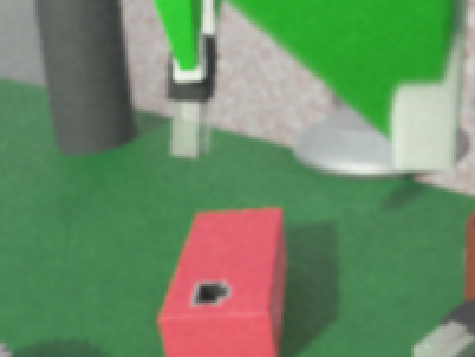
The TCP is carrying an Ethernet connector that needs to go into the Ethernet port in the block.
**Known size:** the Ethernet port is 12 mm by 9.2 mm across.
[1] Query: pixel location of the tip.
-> (187, 152)
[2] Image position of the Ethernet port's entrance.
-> (208, 293)
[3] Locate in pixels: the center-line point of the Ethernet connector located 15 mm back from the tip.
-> (190, 98)
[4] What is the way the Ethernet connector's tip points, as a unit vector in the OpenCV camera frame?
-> [-0.13, 0.93, 0.35]
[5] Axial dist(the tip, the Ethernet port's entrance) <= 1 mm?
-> No
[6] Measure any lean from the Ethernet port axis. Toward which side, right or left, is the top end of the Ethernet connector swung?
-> right
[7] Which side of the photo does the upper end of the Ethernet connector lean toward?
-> The right.
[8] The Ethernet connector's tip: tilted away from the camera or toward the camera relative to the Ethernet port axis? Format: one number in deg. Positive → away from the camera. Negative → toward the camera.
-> -4.5
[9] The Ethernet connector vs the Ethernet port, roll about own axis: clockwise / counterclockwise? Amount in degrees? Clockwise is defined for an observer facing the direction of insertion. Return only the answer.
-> Clockwise, 1.5°
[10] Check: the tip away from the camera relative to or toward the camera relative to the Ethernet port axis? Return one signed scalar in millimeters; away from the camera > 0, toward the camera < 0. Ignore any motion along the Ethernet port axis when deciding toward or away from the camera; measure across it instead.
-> 3
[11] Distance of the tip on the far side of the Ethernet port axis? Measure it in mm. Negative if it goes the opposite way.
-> 3
